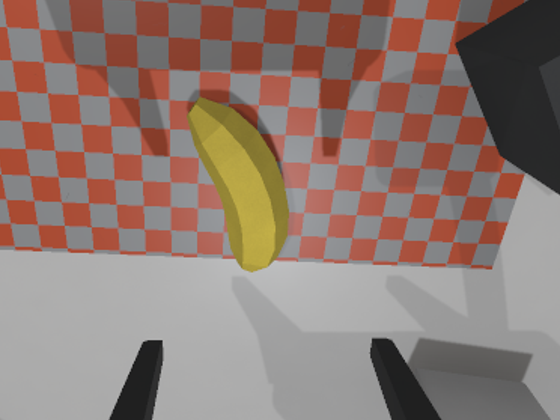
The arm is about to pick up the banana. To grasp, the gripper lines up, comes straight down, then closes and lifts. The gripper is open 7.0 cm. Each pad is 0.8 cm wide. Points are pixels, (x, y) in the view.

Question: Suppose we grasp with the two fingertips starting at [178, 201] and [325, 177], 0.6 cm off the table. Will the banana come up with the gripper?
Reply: Yes
